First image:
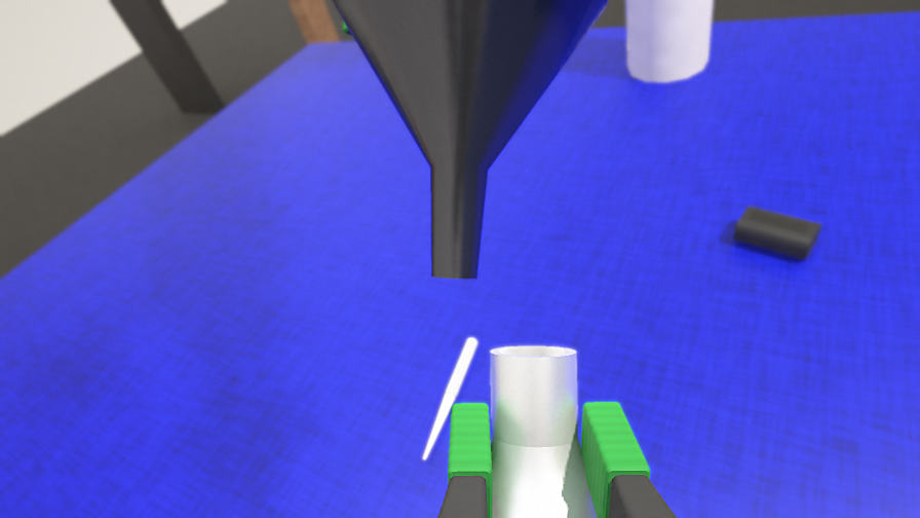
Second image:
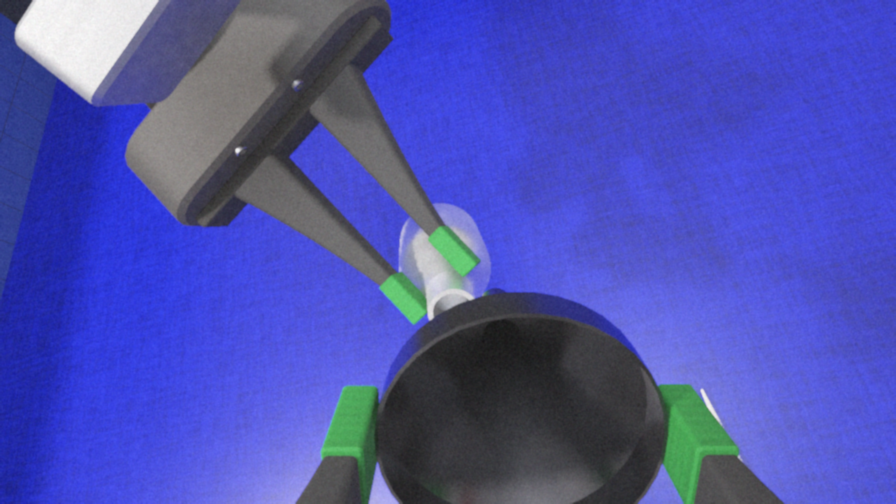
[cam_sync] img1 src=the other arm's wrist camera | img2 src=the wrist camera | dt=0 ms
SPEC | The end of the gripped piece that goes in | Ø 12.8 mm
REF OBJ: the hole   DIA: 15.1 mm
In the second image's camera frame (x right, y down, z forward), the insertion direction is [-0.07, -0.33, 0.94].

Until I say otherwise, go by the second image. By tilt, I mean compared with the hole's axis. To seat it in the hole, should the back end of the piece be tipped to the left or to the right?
right

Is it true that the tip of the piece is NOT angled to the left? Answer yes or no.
yes

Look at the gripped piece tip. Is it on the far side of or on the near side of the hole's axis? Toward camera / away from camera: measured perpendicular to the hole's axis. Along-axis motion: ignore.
Near side

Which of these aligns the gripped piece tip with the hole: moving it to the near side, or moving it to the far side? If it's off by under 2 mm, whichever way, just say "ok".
Far side

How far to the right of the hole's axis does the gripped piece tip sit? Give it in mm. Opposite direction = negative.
15.2

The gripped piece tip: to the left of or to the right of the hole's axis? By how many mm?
15.2 mm right
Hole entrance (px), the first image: [532, 351]
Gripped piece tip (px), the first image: [454, 277]
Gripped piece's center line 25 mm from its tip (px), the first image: [459, 164]
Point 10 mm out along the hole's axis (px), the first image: [531, 304]
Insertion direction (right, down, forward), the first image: [0.01, 1.00, -0.04]
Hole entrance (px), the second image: [453, 312]
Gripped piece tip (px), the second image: [495, 301]
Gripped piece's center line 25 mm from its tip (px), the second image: [501, 338]
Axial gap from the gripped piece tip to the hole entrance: 16.2 mm
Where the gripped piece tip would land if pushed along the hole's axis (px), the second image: [488, 283]
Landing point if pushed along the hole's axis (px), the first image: [455, 351]

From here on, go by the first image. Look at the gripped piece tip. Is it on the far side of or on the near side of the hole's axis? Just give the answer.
Far side
